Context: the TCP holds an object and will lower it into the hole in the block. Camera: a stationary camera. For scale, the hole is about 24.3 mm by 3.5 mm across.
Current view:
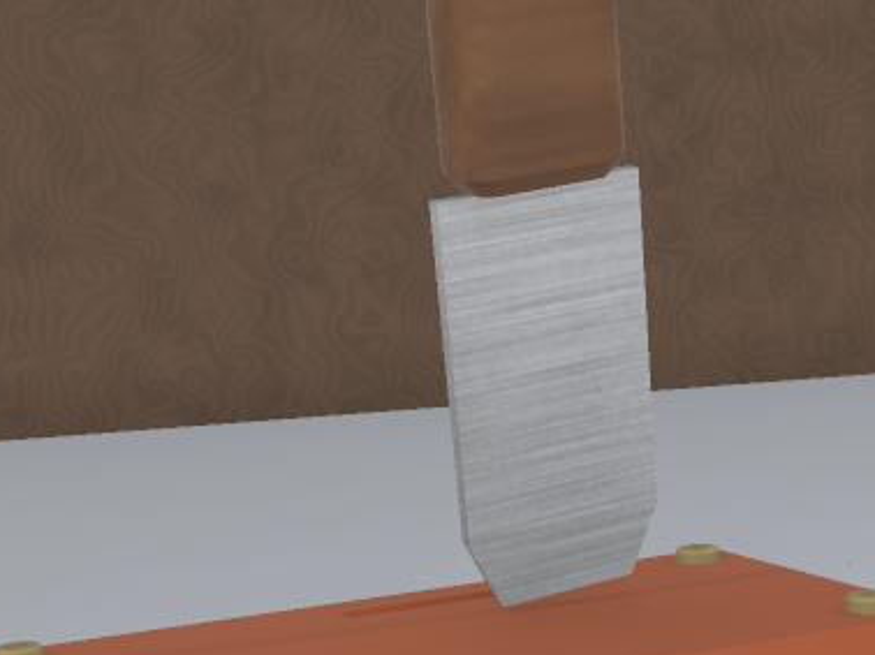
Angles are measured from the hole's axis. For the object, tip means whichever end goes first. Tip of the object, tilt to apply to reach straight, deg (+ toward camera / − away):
11°
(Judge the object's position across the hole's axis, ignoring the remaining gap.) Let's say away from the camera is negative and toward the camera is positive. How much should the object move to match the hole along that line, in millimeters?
-5 mm
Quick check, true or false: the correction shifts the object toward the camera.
False
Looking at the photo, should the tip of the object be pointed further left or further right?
It should be pointed further left.
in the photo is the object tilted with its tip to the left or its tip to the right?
right
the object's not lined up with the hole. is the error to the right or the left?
to the right
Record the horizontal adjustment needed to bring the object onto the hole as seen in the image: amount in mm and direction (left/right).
14 mm left
